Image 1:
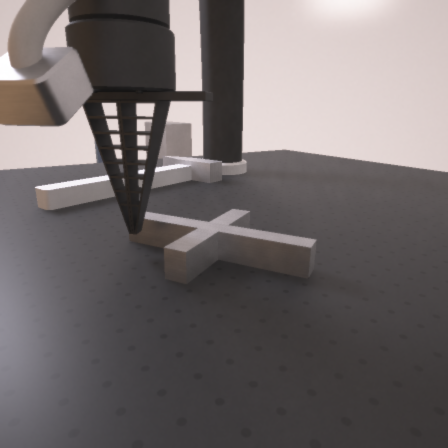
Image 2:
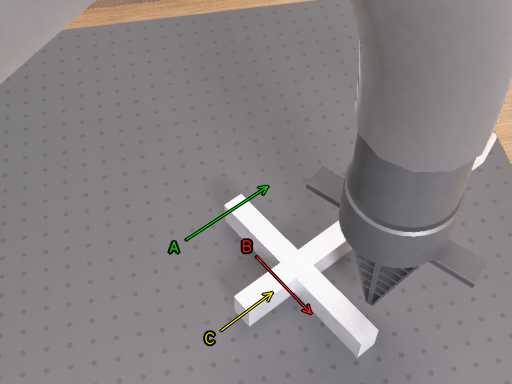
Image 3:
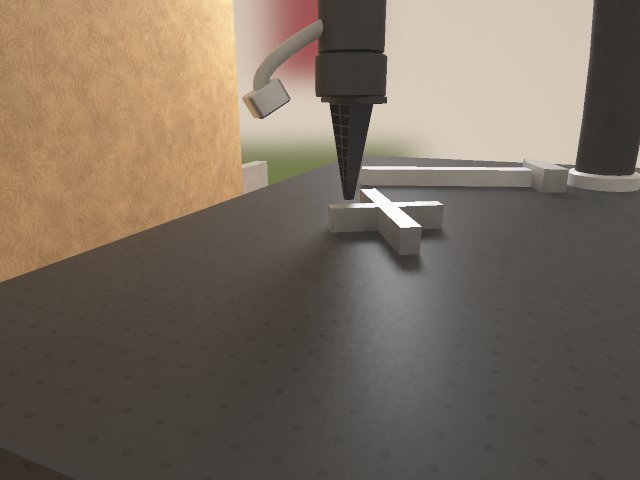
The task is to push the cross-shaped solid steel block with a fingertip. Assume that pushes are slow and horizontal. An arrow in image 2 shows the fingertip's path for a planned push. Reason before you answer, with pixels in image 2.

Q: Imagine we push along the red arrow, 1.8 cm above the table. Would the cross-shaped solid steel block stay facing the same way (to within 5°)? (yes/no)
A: Center of mass: (296, 271)
Path: (256, 256) to (310, 313)
Looking along the push, its line passes 1.8 cm right of the center of mass.
Pushing on the right turns it counterclockwise.
Answer: no
